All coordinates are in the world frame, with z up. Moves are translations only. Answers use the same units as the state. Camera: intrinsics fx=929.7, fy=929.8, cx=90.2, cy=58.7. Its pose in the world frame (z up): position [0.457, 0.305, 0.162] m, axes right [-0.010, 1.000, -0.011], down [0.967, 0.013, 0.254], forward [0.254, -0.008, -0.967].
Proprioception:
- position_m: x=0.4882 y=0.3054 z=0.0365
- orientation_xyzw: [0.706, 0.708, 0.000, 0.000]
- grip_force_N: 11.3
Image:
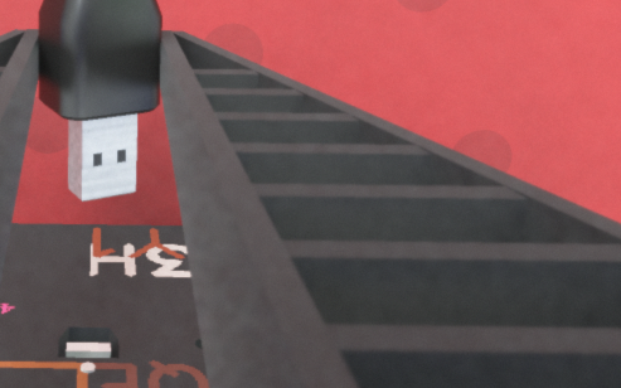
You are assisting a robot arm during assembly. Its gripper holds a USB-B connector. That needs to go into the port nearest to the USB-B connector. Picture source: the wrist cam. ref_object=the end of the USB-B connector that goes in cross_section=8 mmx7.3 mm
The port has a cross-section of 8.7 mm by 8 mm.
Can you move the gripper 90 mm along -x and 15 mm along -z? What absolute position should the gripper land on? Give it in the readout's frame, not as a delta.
x=0.3982 y=0.3054 z=0.0215
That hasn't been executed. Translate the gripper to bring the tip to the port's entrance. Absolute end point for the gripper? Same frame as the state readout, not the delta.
x=0.5128 y=0.3044 z=0.0352
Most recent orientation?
[0.706, 0.708, 0.000, 0.000]
